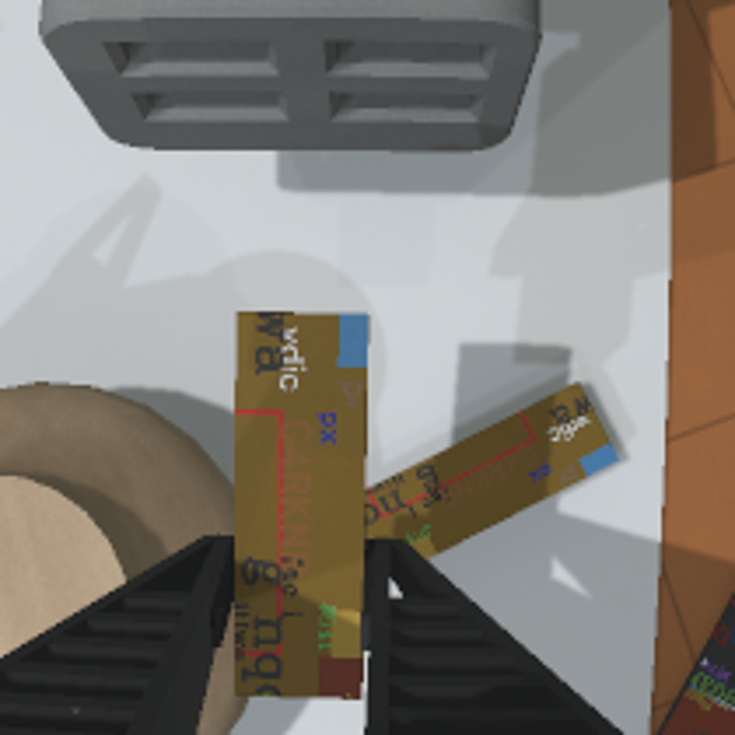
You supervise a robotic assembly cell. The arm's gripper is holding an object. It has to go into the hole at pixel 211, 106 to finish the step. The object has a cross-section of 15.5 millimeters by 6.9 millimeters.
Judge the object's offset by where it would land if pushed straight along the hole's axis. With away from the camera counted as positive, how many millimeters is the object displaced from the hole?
-9.7 mm
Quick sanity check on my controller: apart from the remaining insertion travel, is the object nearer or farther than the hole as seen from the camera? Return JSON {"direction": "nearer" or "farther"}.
{"direction": "nearer"}
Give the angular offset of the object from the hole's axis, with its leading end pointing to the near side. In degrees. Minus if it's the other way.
+10
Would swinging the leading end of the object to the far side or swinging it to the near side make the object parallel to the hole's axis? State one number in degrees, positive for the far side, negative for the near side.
+10
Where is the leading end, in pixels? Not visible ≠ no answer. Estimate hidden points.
[303, 312]
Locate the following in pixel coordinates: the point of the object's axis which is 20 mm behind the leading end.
[301, 477]
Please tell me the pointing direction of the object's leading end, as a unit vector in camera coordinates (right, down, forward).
[0.02, -1.00, -0.05]
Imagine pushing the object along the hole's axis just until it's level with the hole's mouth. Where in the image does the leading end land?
[310, 84]
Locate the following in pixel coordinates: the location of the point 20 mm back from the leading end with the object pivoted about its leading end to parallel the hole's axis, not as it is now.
[299, 479]
